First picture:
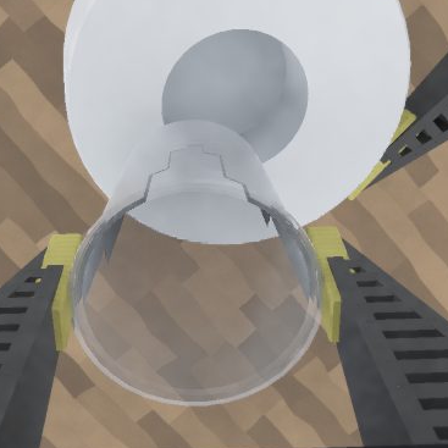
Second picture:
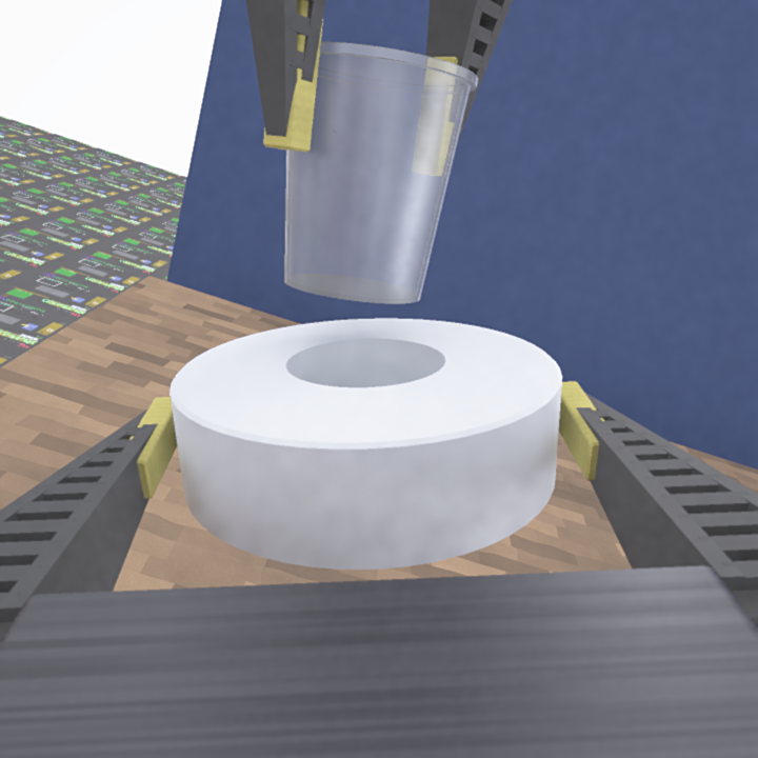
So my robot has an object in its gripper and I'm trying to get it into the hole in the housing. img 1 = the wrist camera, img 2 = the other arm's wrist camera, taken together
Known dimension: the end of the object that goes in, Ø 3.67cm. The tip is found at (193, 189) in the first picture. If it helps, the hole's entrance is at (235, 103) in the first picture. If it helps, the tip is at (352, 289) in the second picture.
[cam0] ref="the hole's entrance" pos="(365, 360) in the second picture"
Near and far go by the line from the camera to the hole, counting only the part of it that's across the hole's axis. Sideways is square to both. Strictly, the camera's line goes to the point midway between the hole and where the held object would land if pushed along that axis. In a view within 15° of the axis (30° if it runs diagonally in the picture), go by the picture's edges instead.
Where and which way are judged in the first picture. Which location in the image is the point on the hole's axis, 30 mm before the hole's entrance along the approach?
(263, 150)

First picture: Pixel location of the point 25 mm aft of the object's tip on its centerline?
(194, 231)

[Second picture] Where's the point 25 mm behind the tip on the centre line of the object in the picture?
(364, 193)

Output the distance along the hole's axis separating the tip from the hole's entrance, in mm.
13

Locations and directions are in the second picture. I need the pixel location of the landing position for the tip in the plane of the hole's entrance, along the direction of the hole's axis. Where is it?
(354, 337)

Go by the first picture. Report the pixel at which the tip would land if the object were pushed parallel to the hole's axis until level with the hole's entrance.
(185, 166)

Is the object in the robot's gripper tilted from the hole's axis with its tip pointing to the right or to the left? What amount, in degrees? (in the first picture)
6.1° right

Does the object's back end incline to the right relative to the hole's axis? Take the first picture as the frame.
No

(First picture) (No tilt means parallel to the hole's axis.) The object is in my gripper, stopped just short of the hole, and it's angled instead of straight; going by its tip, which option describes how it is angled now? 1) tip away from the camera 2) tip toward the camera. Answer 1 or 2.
1

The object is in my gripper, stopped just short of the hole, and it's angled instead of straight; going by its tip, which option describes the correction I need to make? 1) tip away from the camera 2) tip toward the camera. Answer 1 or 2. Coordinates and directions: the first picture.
2

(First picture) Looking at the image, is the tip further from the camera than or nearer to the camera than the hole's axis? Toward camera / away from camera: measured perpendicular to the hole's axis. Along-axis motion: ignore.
Further

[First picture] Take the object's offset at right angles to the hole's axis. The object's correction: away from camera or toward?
Toward the camera.
